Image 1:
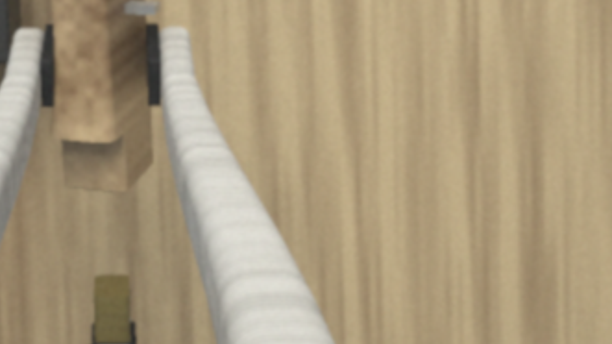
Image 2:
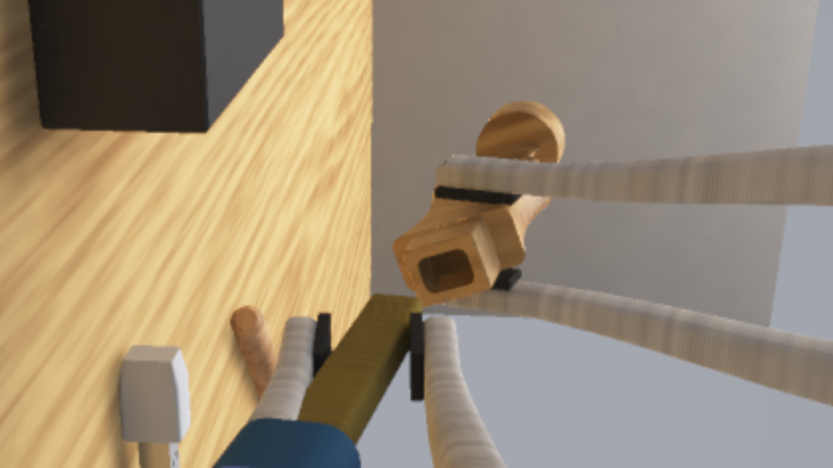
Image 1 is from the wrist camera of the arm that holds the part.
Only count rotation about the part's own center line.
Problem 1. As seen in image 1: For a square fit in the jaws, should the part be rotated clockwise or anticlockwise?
anticlockwise
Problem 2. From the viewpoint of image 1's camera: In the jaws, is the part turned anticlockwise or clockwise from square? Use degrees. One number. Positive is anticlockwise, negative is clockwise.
-21
